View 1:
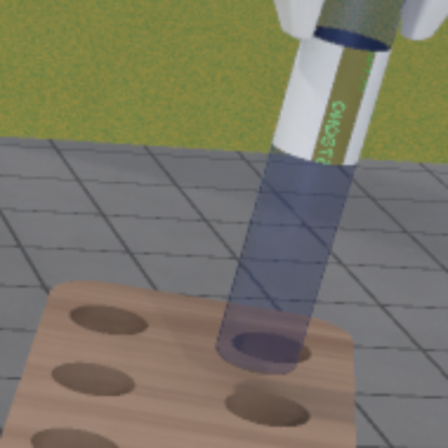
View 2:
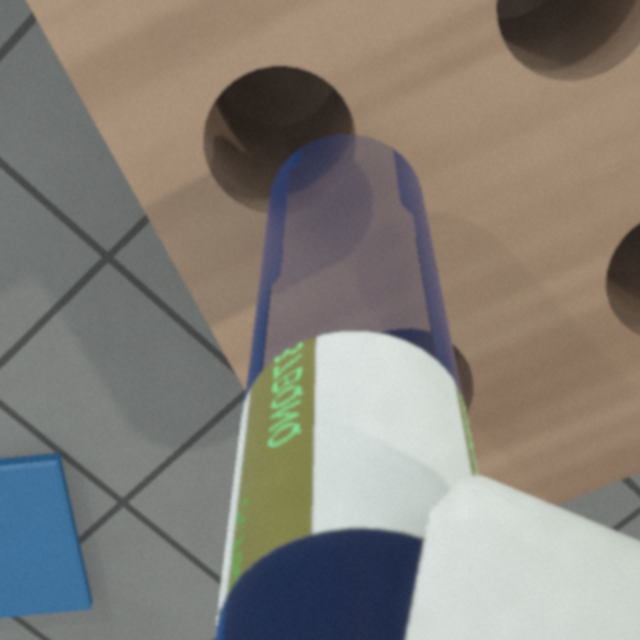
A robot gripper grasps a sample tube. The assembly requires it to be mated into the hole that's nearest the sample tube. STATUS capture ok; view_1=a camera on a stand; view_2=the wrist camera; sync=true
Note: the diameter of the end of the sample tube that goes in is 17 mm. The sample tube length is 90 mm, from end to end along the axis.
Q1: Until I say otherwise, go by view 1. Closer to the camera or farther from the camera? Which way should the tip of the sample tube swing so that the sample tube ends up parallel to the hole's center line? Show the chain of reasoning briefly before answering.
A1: If it were straight, the sample tube would be seen about 69° from end-on
It's seen about 72° from end-on
Its tail end leans 72 - 69 = 3° farther from the camera, so its tip points closer to the camera
Answer: farther
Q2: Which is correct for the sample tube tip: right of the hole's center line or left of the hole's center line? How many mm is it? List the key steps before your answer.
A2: Tip at x=254, y=360, hole at x=267, y=409
Gap along the axis ≈ 7.0 mm
Pushed straight in, it lands at x=247, y=391
Its miss has a component of 23.0 px left
Scale that way ≈ 4.94 px/mm
Offset = 23.0 / 4.94 = 4.7 mm
Answer: 4.7 mm left
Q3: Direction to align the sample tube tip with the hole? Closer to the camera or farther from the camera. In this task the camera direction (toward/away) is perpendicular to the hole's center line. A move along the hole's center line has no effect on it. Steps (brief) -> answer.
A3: View 1: tip at x=254, y=360, hole at x=267, y=409
View 2: tip at x=345, y=204, hole at x=279, y=142
Let g be the gap along the axis, d the offset away from view 1's camera, and s the offset to the right in view 1
s ≈ -4.7 mm
In view 1 it looks 9.3 mm out along the axis: 0.93 g + 0.37 d = 9.3
In view 2 it looks 7.1 mm out along the axis: 0.27 g + 0.9 d + 0.35 s = 7.1
Solving: g = 7.0 mm, d = 7.6 mm
Answer: closer
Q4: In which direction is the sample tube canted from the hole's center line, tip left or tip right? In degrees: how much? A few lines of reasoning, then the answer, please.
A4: Tip at x=254, y=360
50 mm back along its center line: x=322, y=124
If it were straight, that would be at x=304, y=123
The difference has a component of 17.8 px right
At about 5.2 px/mm, that's 17.8 / 5.2 = 3.4 mm
Its tail end leans asin(3.4 / 50) = 4° that way, so its tip points left
Answer: 4° left
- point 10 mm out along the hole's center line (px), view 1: x=277, y=364
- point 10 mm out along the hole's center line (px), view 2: x=280, y=167
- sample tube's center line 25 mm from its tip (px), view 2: x=349, y=309
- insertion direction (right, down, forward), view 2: [0.00, -0.40, 0.92]
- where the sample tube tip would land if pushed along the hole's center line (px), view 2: x=342, y=185
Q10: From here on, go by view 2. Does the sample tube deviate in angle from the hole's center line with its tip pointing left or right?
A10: right
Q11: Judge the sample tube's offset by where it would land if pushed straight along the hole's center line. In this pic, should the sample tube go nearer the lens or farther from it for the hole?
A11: Nearer
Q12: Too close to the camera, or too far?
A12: Too far.
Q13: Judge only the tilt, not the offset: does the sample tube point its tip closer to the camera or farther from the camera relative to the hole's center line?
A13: closer
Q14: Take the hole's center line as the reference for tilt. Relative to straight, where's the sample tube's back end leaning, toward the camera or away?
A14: It's leaning away from the camera.
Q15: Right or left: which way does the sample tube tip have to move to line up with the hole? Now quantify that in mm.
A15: 6.6 mm left
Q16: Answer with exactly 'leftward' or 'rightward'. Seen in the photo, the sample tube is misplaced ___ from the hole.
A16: rightward
